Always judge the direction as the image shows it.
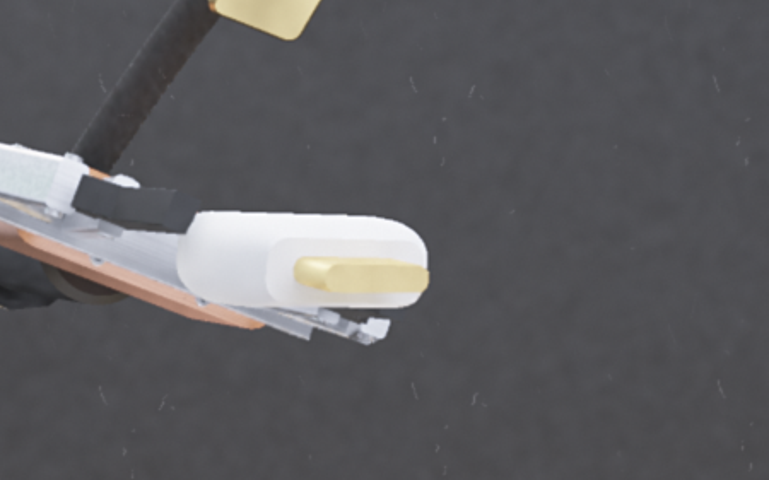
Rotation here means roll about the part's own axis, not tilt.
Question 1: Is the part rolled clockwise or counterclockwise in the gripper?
counterclockwise
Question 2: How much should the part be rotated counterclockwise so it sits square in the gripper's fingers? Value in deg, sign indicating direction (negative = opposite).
-19
